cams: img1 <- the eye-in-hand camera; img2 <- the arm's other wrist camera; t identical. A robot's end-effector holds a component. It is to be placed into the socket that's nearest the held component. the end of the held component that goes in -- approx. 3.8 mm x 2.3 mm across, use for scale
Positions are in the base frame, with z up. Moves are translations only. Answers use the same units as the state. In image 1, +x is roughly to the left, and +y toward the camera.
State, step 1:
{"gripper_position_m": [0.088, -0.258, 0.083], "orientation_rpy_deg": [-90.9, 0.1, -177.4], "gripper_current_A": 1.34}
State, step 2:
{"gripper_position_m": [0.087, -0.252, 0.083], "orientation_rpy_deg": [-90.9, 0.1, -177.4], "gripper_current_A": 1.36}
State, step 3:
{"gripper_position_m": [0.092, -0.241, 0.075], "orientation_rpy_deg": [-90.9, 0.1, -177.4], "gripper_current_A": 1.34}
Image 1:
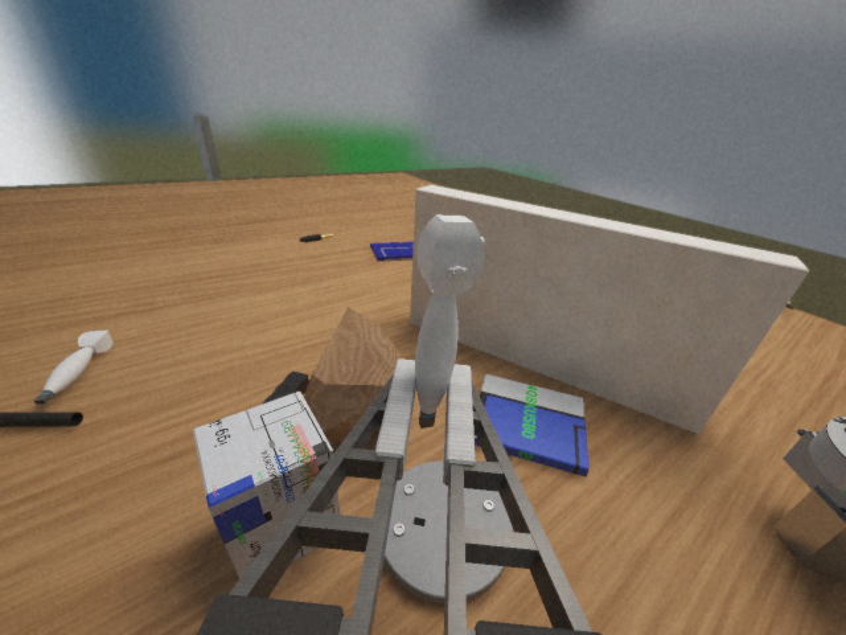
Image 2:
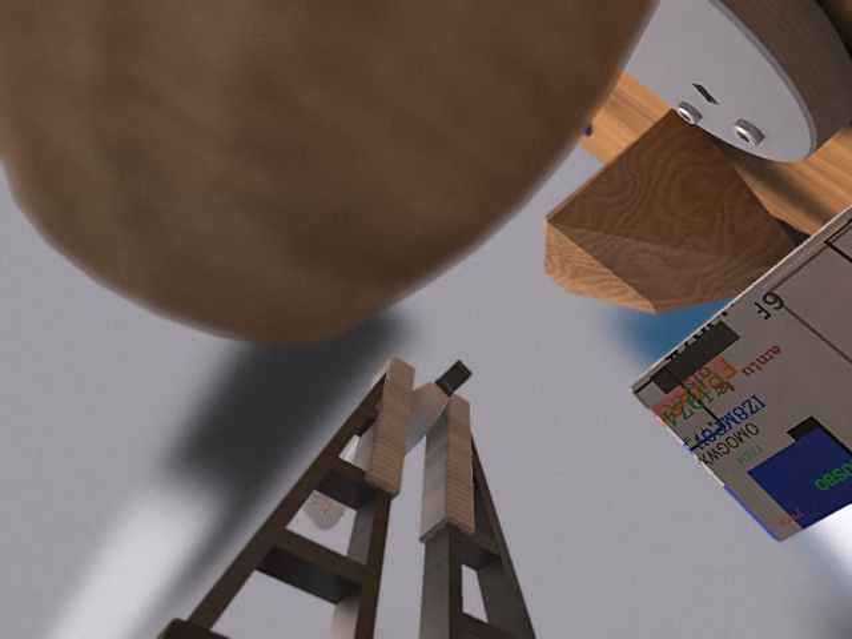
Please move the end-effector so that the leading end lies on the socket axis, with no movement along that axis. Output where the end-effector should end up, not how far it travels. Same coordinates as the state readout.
[0.092, -0.245, 0.075]
